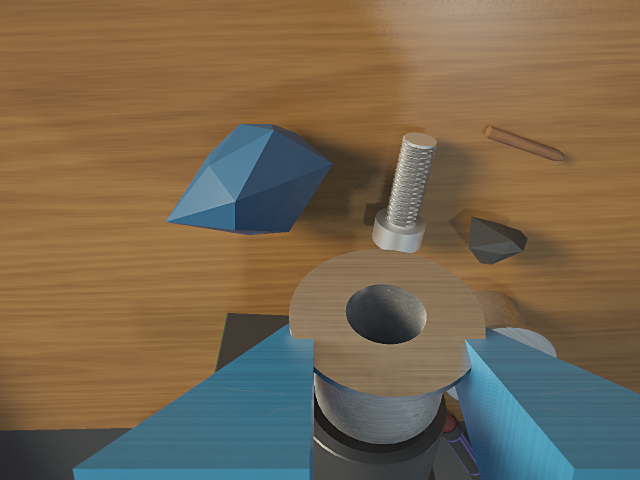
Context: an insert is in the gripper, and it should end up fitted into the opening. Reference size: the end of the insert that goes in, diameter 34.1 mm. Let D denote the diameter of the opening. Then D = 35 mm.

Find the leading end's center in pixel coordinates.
[377, 385]
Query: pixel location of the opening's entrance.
[371, 396]
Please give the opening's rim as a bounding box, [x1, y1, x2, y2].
[308, 349, 434, 452]
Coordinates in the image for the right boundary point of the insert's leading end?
[440, 397]
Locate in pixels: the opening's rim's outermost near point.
[361, 451]
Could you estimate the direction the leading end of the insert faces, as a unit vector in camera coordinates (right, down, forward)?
[0.00, 0.77, 0.64]
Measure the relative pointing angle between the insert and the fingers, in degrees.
70.4 deg
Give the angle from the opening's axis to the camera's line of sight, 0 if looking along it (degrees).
39.8 deg
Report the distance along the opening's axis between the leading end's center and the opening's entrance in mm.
4.8 mm
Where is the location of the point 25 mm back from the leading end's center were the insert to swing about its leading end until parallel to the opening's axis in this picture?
[389, 317]
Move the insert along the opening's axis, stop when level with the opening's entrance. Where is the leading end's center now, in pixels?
[375, 397]
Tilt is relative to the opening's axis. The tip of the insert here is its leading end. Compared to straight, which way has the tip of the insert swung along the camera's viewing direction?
Away from the camera
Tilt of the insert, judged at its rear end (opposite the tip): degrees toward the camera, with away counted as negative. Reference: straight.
5.9°
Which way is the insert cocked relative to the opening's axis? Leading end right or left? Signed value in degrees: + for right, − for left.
2.2
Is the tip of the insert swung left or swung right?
It's swung right.
